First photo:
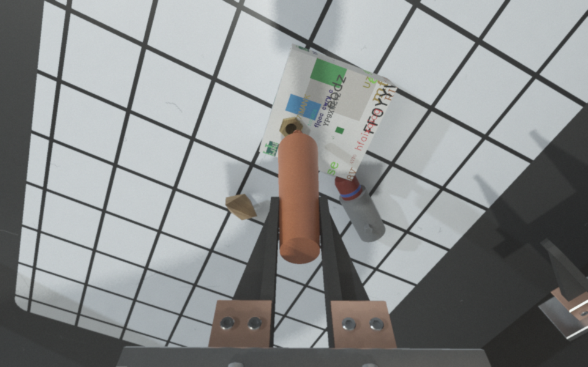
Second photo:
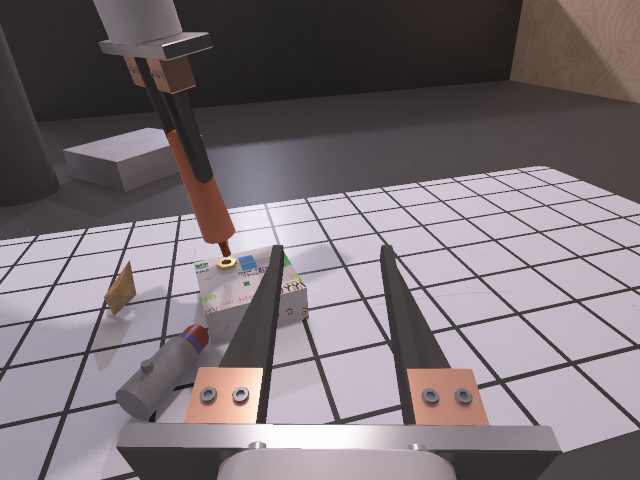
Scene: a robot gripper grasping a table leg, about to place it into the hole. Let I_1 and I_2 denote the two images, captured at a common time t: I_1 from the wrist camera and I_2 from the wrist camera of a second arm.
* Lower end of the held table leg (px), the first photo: [297, 134]
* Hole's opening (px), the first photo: [291, 129]
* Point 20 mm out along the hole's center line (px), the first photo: [290, 141]
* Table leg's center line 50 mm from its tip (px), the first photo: [298, 187]
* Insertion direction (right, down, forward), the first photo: [0.02, -0.50, 0.86]
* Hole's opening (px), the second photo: [226, 262]
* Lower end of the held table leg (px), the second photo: [227, 254]
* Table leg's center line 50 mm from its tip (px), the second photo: [203, 191]
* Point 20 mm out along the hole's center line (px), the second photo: [221, 237]
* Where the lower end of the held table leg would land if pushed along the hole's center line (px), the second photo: [228, 264]
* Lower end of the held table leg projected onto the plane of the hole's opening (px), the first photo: [297, 129]
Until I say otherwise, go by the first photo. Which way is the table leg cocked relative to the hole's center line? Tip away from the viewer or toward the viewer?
Toward
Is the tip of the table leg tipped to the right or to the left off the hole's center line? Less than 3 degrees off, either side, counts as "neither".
neither
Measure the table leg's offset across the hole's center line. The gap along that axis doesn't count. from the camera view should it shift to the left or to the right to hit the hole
to the left
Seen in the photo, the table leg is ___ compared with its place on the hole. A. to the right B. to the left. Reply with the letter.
A
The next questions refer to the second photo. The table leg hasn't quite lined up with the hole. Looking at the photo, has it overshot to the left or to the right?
It has overshot to the right.
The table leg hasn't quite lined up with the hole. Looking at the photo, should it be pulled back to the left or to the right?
It should be pulled back to the left.
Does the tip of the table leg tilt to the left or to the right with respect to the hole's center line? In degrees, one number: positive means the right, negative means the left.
8.5
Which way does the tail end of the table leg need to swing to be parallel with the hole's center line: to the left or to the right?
Right
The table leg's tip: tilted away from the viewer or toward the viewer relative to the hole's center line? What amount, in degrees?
Away, 4.3 degrees
